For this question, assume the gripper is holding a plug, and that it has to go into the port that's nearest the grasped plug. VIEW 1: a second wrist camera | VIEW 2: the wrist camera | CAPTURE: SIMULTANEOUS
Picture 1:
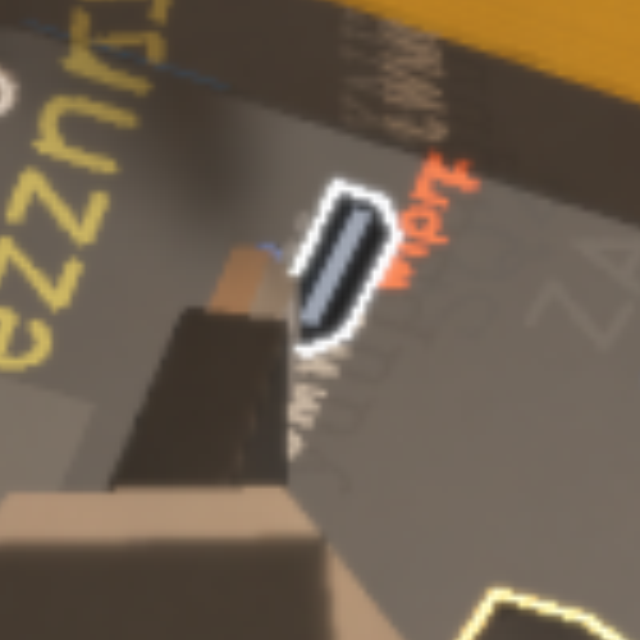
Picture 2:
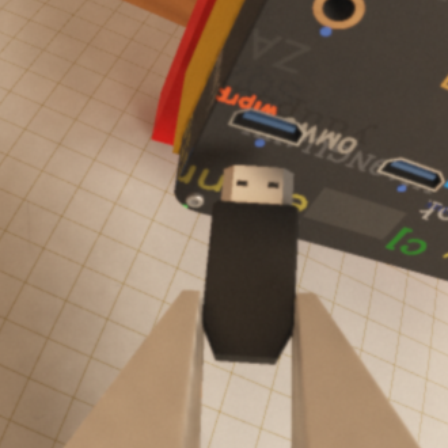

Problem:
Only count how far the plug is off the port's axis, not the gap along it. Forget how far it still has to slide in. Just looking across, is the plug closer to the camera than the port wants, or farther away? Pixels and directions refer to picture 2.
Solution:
farther away

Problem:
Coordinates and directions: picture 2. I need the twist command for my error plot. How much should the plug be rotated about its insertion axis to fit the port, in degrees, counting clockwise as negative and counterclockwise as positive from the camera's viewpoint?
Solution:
-20°

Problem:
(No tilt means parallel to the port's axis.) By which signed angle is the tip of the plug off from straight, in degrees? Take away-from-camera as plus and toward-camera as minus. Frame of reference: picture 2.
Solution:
-11°

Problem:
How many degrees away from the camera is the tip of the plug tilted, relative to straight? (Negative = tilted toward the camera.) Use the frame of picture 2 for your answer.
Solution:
-11°

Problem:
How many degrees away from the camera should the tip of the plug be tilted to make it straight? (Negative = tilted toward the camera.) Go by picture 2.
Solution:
11°

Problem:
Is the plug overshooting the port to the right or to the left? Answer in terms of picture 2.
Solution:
left

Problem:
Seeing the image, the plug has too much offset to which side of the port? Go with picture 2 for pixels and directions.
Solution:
The left

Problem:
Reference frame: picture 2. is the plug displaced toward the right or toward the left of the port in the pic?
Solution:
toward the left
